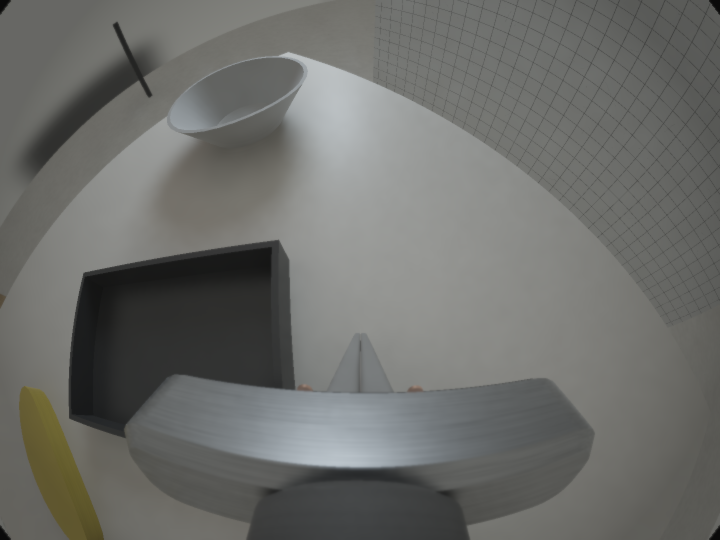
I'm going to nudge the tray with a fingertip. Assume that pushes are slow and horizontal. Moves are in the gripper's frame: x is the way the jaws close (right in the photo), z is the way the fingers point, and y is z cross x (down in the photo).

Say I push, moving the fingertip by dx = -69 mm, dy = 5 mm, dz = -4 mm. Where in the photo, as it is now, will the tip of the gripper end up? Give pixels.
(234, 344)

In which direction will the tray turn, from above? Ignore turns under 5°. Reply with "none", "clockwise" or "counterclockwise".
none

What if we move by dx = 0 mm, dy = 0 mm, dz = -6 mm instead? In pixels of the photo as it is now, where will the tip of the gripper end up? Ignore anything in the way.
(361, 346)

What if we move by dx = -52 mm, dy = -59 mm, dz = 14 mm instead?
(261, 222)
